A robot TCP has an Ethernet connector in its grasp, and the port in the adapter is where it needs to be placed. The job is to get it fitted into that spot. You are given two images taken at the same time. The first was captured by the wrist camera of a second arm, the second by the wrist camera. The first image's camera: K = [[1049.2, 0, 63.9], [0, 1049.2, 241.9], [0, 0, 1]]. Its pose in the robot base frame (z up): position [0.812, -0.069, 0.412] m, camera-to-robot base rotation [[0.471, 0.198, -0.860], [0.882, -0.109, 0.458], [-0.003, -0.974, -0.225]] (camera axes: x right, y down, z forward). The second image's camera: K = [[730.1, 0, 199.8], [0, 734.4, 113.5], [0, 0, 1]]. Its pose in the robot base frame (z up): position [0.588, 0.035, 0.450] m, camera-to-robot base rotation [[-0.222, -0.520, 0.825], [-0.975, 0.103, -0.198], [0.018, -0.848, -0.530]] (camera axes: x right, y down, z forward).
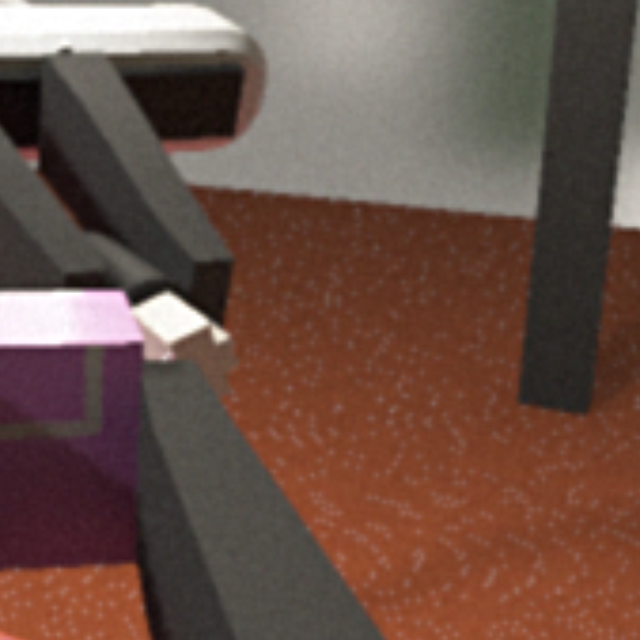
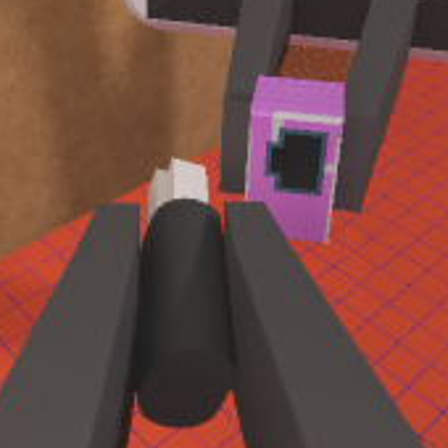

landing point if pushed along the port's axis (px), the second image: (185,168)
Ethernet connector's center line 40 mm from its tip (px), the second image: (184,345)
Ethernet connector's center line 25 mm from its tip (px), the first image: (134,314)
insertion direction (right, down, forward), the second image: [0.17, -0.45, 0.88]

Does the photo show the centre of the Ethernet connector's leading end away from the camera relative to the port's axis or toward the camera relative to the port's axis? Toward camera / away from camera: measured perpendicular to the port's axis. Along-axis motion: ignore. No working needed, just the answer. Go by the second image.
away
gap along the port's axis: 6 mm

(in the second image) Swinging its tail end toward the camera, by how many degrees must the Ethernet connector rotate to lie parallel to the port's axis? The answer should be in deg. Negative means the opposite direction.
1

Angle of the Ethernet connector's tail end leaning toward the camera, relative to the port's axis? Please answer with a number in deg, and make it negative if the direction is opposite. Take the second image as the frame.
-1
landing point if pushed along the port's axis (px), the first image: (211,388)

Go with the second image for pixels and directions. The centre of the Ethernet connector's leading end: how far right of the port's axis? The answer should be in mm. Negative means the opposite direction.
-22

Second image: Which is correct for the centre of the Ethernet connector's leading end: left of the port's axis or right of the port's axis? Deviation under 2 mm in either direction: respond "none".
left
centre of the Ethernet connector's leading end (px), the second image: (179,185)
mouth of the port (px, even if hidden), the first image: (37,363)

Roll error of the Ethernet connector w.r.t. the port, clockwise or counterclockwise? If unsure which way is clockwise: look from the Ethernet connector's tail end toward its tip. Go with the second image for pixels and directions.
clockwise
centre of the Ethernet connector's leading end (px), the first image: (200,368)
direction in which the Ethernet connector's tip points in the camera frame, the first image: [0.30, 0.24, -0.92]
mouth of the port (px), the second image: (300,162)
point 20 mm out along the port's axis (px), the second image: (295,221)

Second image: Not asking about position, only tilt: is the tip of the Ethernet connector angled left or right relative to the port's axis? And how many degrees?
left, 13°

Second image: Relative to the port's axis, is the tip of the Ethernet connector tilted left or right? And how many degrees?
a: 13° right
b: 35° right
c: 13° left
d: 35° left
c

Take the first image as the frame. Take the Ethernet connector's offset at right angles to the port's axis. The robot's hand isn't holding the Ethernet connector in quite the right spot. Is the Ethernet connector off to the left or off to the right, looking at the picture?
It's off to the right.

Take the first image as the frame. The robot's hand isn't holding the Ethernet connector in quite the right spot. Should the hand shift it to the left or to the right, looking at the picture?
It should shift it to the left.
